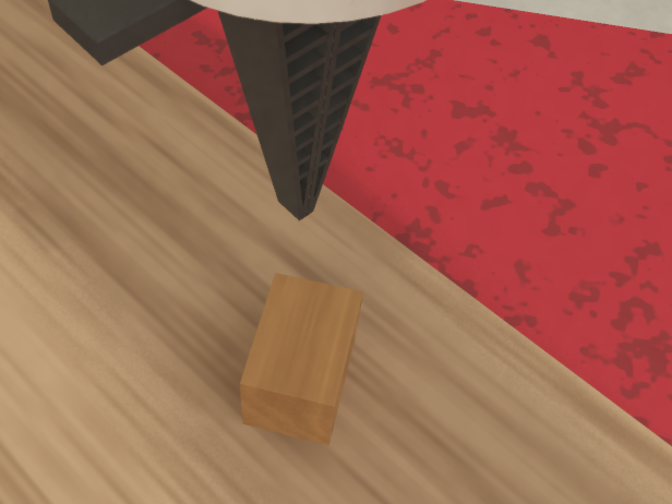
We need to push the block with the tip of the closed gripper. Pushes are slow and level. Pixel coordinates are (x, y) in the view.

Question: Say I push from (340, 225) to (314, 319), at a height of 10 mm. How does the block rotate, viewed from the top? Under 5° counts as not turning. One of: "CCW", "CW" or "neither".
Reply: neither
